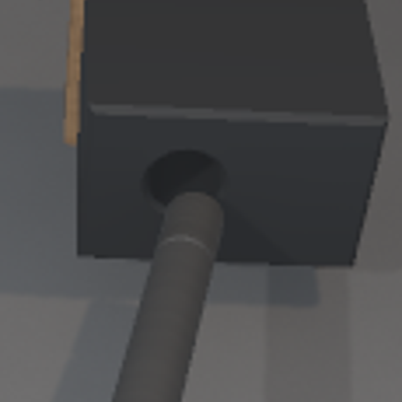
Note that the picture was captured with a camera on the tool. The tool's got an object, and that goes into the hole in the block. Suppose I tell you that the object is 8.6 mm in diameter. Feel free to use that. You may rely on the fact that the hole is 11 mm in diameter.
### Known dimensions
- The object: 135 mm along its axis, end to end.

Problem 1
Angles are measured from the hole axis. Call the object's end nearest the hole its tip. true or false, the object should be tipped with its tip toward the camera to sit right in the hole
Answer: true

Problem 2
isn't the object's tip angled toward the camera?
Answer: no

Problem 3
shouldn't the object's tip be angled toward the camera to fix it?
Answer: yes

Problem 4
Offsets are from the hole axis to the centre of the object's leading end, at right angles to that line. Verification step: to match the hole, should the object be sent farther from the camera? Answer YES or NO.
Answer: NO

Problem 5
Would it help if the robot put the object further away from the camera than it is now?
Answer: No

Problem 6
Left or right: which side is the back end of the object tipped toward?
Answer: Left

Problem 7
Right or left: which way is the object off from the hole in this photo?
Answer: It's off to the right.

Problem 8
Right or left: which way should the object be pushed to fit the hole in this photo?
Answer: It should be pushed to the left.

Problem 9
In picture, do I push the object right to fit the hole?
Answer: No
